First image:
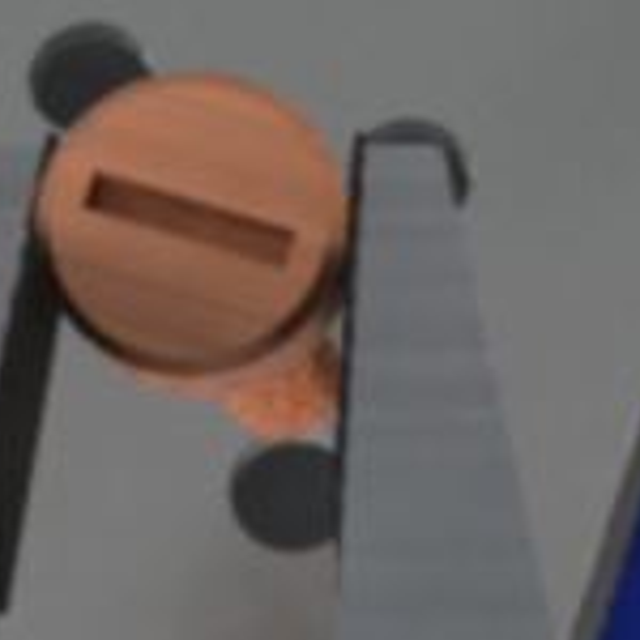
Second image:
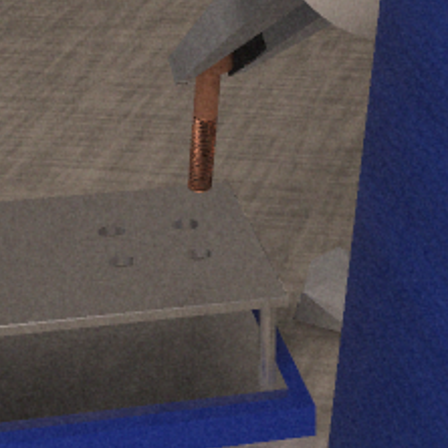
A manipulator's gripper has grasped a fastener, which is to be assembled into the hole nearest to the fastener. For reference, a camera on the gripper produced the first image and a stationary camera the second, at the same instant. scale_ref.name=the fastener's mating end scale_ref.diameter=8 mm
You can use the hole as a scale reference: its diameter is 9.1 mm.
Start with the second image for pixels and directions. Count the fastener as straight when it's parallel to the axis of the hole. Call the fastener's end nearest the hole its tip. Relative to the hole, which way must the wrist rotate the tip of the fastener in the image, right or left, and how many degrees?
Right, 4 degrees
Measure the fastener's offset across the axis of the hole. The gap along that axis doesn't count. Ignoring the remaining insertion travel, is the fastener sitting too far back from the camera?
Yes.
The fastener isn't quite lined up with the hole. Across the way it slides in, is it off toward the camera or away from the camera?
away
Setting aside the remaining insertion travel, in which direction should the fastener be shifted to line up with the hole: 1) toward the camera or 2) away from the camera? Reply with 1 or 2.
1
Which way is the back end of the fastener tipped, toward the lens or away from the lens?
Toward the lens
